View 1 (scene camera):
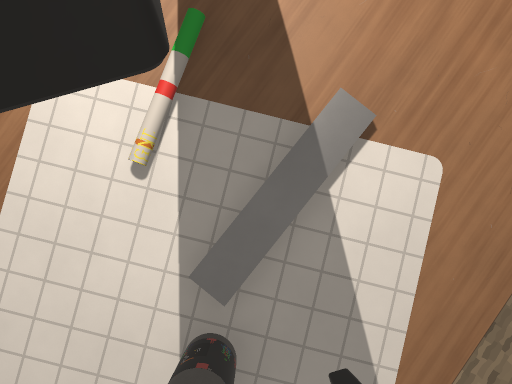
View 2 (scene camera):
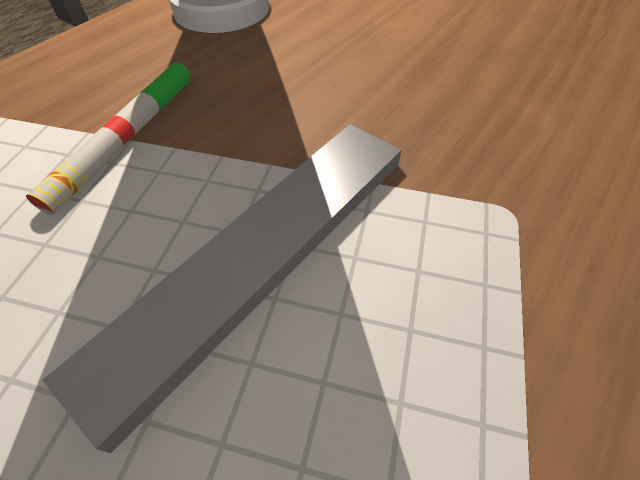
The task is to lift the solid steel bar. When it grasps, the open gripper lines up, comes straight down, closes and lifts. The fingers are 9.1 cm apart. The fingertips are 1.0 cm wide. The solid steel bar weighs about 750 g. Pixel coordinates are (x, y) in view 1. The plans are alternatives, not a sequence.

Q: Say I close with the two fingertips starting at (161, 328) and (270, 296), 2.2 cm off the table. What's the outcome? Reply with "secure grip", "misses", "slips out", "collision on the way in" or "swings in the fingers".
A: misses

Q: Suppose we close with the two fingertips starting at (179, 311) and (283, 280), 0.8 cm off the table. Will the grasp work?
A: No

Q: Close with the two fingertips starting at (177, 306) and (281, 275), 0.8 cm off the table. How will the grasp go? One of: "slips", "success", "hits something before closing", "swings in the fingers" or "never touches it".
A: slips

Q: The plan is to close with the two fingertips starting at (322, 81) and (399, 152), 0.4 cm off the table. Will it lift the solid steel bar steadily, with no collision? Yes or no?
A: No

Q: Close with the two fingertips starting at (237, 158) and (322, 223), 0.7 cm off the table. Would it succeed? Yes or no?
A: Yes

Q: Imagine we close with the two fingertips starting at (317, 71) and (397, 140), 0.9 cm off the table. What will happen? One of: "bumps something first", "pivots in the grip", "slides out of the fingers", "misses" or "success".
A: pivots in the grip
